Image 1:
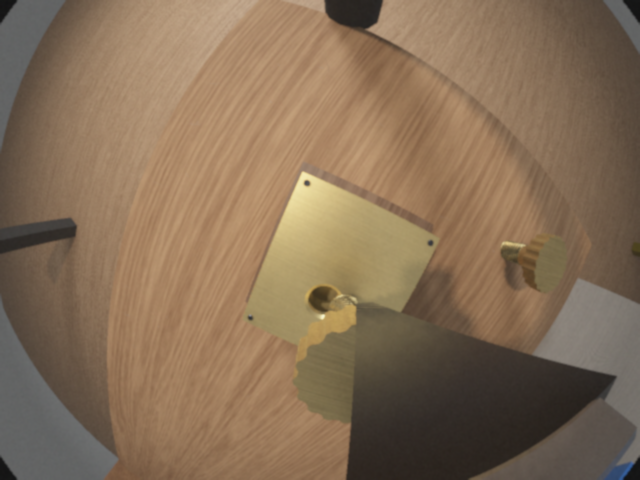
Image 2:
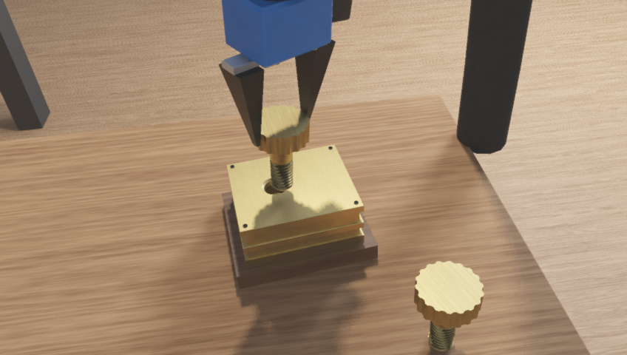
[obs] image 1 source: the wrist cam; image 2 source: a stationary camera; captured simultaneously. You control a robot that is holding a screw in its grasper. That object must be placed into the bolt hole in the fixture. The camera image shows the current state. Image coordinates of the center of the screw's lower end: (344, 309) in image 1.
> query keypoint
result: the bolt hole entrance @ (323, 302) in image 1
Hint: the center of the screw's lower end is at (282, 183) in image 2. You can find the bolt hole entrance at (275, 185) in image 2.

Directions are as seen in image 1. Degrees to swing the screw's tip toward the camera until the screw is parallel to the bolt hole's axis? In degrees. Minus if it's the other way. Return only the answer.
2
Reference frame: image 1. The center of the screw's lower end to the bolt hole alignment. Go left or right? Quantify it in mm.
left, 12.8 mm
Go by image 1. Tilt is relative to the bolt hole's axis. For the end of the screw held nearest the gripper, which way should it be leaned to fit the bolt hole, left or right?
left
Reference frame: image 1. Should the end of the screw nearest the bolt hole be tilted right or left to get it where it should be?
right
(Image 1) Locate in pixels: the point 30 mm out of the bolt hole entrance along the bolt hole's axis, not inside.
(321, 324)
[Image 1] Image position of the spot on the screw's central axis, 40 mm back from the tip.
(352, 343)
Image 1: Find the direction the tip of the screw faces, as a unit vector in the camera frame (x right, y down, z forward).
[0.00, -0.12, 0.99]
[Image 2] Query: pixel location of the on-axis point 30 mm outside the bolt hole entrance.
(271, 159)
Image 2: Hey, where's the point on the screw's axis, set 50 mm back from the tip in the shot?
(280, 138)
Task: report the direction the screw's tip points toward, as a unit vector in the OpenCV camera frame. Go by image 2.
[-0.02, 0.76, 0.64]
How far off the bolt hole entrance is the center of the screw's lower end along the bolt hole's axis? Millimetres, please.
10.2 mm
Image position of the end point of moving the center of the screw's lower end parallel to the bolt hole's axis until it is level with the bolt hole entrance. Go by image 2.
(283, 192)
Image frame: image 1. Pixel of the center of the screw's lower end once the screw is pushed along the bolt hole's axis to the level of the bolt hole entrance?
(343, 302)
